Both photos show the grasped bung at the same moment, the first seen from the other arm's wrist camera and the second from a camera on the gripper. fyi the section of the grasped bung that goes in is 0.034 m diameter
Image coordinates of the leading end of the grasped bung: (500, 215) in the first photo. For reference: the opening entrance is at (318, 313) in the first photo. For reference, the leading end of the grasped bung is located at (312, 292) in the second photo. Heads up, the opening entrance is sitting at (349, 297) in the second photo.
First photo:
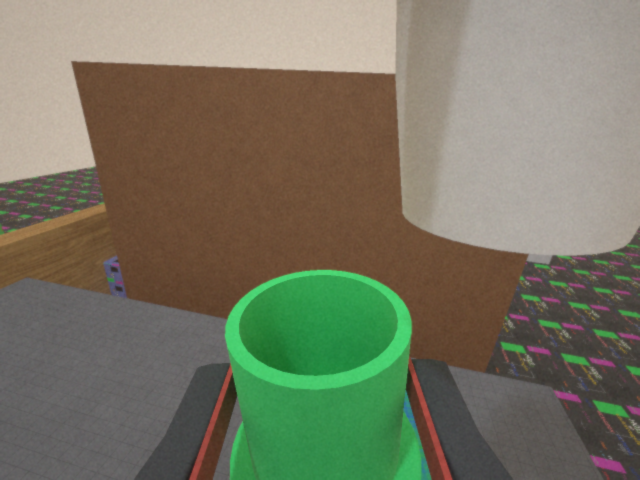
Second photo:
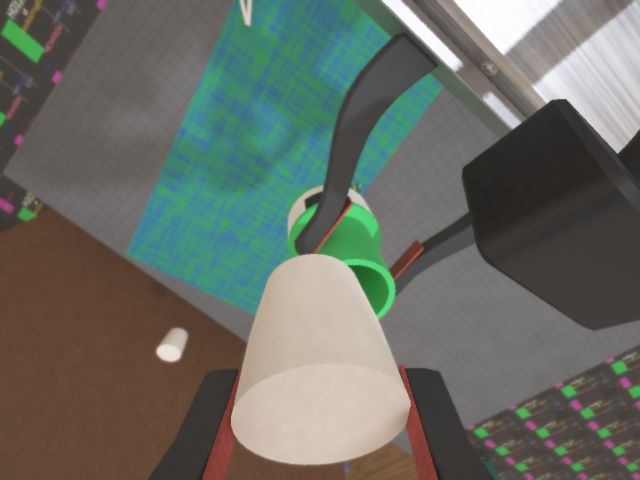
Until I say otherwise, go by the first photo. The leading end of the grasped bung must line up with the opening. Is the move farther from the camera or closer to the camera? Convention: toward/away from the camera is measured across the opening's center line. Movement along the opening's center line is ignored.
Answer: Farther

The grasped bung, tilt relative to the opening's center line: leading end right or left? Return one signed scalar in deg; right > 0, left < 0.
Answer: -1

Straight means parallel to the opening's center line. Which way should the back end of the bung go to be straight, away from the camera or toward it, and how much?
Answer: Toward the camera, 2 degrees.

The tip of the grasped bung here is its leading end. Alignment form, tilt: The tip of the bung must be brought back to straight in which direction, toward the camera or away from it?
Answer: The tip must be brought back 2° away from the camera.

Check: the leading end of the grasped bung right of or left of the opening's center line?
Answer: Right

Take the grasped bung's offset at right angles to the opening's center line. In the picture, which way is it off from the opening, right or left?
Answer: right
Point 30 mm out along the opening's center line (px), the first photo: (311, 177)
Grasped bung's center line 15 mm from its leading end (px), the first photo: (523, 108)
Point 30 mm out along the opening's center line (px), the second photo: (365, 354)
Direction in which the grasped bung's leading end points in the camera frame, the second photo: [-0.07, -0.52, 0.85]
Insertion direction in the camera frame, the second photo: [-0.10, -0.51, 0.85]
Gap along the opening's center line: 25.3 mm
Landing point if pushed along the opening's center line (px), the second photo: (307, 249)
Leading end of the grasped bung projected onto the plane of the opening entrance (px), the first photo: (473, 345)
